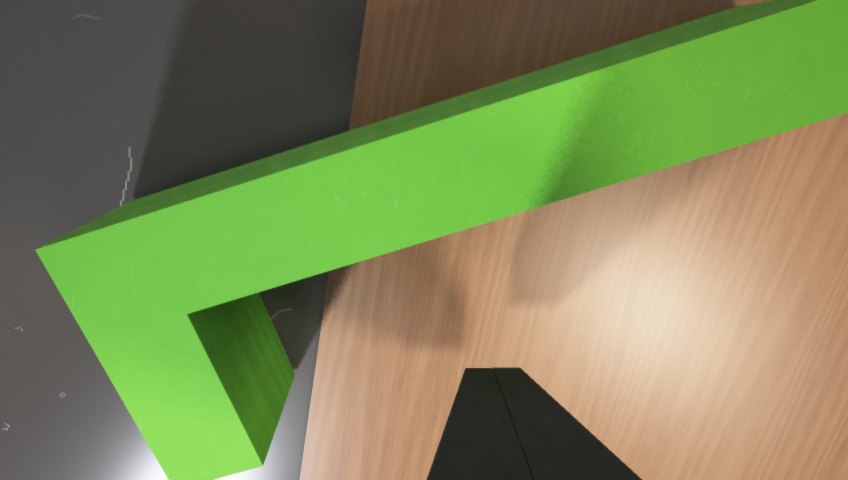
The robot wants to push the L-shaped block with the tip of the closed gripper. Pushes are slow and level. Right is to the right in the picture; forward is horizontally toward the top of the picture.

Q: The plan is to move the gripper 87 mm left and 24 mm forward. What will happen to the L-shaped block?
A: It slides, and turns clockwise by about 25° (seen from above).

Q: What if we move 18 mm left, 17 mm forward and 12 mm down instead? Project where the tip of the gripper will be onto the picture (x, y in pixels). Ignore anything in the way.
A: [412, 304]

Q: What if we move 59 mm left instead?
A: [232, 395]

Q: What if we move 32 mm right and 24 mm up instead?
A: [675, 459]

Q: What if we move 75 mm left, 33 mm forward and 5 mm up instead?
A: [120, 268]
